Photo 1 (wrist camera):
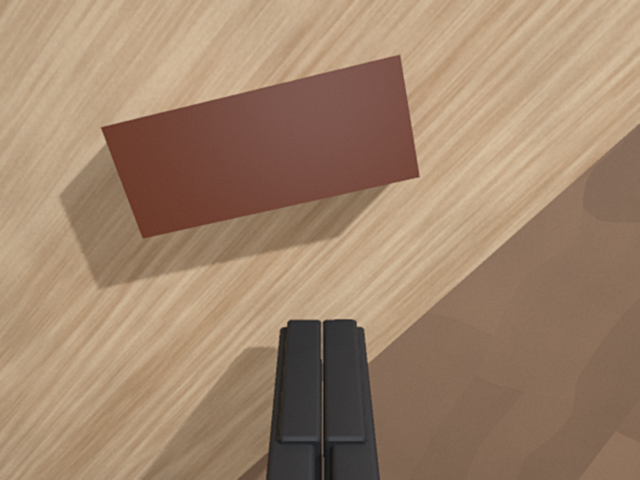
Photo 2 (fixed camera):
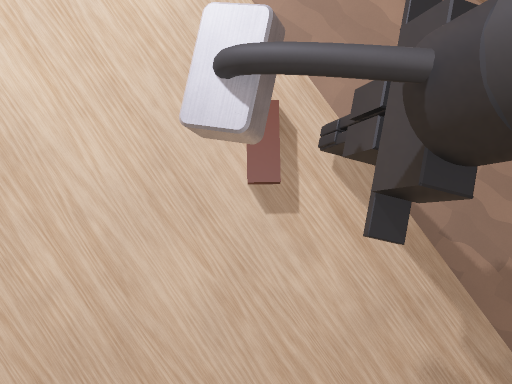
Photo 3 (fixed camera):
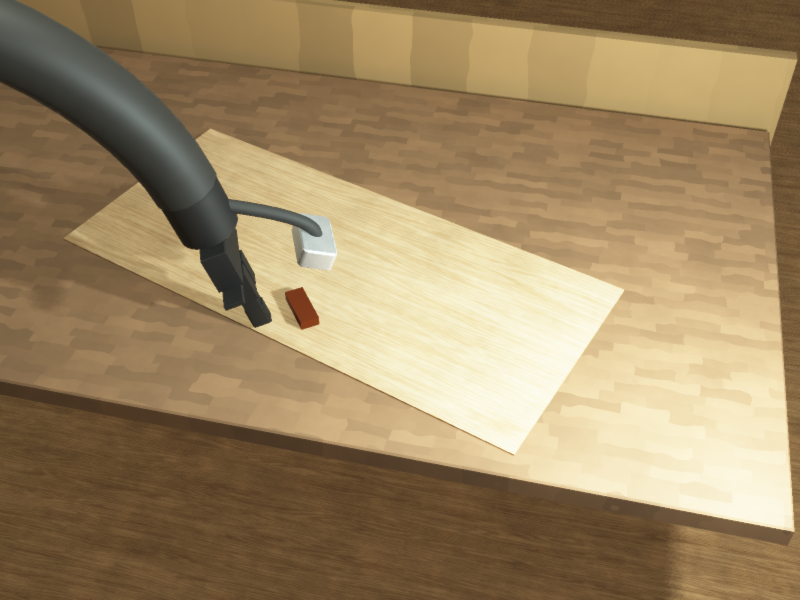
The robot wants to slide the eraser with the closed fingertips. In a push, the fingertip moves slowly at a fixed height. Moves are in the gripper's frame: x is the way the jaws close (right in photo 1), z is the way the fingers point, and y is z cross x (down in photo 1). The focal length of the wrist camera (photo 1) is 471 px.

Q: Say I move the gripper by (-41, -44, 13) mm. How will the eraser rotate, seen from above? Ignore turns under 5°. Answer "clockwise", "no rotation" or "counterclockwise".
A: clockwise

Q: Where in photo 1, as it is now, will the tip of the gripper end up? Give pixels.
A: (109, 147)

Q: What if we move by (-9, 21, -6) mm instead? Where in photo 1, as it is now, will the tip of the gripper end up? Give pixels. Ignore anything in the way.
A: (283, 431)

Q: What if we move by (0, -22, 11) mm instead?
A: (321, 245)
